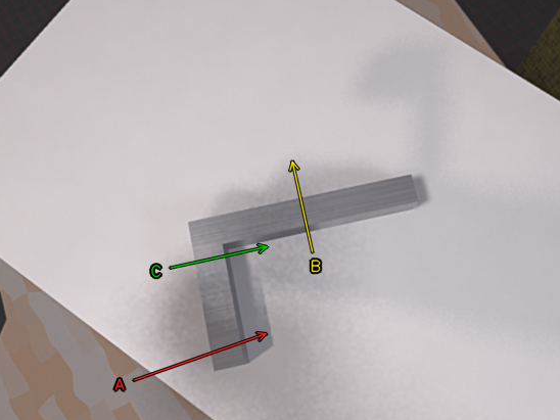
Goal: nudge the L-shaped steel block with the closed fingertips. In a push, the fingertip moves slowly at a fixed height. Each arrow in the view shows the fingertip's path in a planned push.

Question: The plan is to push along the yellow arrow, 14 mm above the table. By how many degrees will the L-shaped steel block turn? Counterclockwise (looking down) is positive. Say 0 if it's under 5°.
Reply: 26

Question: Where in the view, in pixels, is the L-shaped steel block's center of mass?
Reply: (276, 245)

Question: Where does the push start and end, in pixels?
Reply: From (312, 252) to (292, 161)
